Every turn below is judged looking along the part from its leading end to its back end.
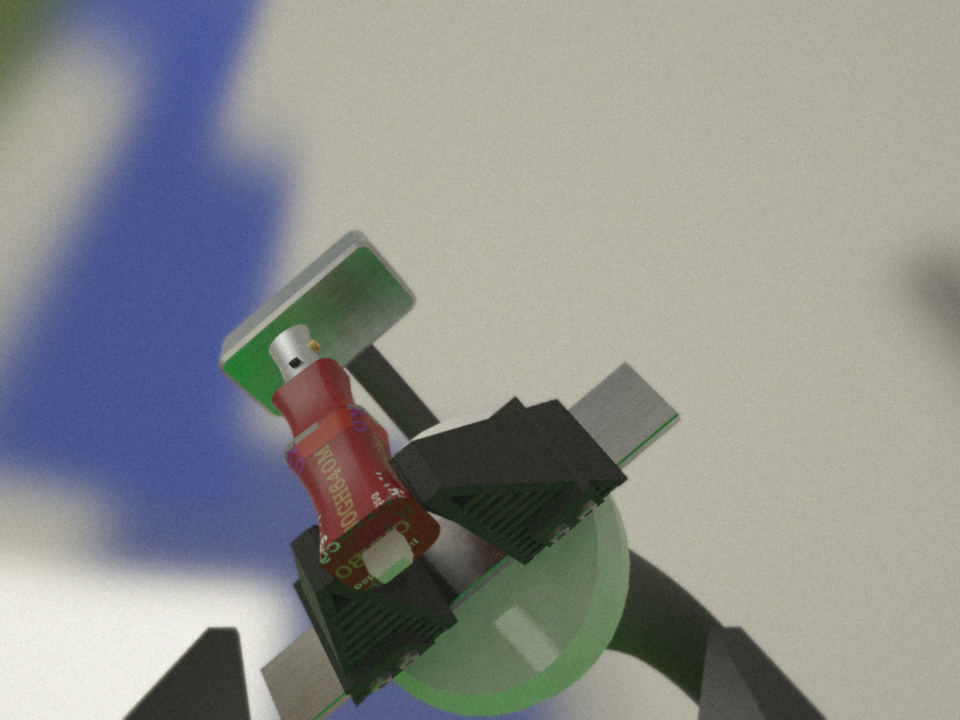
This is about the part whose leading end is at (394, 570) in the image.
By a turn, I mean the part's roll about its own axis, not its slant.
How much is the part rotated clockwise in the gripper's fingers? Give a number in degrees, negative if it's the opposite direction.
5

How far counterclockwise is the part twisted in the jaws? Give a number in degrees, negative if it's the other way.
-5
